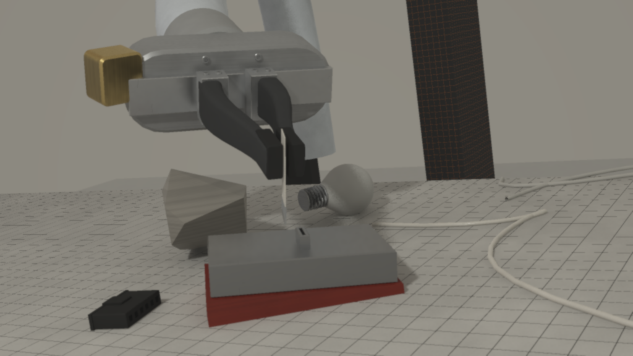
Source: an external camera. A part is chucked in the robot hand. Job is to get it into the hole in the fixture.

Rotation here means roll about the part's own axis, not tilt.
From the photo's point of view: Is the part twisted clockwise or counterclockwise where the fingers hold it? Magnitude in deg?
11° clockwise
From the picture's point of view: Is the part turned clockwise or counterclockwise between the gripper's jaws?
Clockwise
